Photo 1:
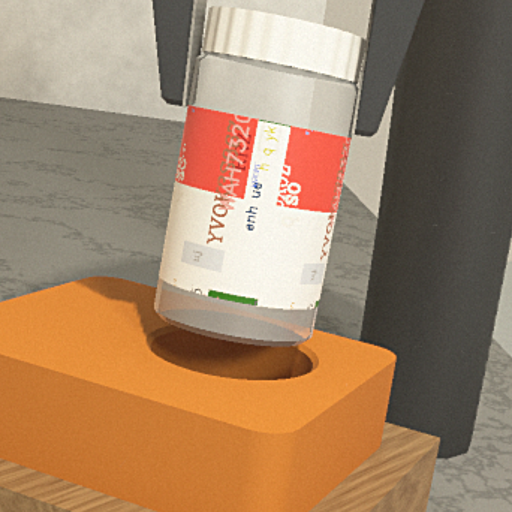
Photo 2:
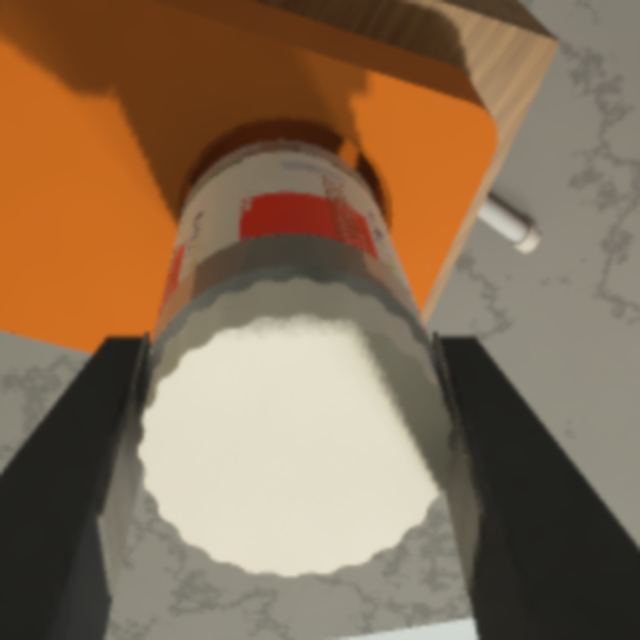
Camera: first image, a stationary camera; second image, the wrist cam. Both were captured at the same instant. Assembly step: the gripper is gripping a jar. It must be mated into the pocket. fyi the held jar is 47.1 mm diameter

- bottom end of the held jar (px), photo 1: (232,326)
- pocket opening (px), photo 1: (233,349)
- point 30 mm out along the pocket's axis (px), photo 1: (246,252)
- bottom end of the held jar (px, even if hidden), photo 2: (280,237)
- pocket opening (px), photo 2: (285,219)
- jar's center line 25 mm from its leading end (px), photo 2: (283,279)
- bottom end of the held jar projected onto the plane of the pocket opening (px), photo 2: (281,223)
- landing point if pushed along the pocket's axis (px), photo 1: (229,350)
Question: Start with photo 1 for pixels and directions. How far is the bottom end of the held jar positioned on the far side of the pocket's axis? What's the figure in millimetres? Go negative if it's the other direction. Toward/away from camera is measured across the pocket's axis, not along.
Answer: -1
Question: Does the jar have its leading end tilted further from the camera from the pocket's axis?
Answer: no
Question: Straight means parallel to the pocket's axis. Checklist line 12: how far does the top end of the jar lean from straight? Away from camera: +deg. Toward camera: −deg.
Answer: 6°
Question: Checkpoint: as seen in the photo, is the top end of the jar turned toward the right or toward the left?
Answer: right
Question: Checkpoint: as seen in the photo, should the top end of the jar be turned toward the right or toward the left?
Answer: left
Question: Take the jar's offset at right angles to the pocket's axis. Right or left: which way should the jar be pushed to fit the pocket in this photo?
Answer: It should be pushed to the right.
